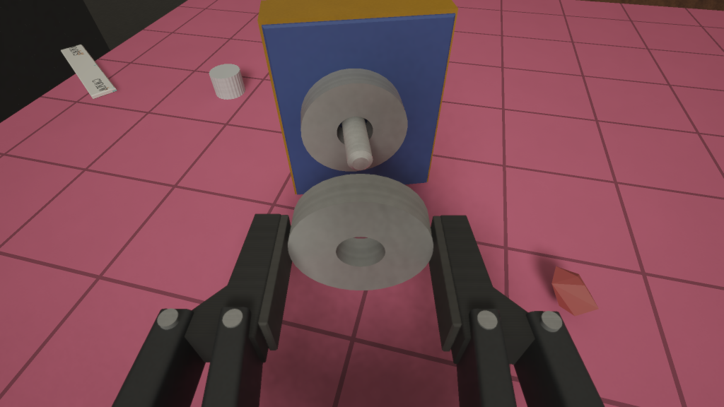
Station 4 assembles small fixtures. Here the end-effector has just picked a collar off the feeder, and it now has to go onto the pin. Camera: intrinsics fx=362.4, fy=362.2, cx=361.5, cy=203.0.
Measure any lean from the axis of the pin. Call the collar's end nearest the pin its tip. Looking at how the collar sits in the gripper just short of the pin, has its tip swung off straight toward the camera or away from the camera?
Its tip has swung 3° away from the camera.
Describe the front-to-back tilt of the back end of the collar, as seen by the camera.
Leaning toward the camera
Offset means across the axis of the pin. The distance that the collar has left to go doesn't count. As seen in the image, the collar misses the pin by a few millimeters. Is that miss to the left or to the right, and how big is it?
To the left, 3 mm
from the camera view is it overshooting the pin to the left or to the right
to the left
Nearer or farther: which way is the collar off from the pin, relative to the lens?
Farther
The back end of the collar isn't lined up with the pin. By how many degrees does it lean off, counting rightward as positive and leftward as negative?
-7°
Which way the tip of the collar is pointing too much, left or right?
It points too much to the right.
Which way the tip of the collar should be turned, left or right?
It should be turned to the left.
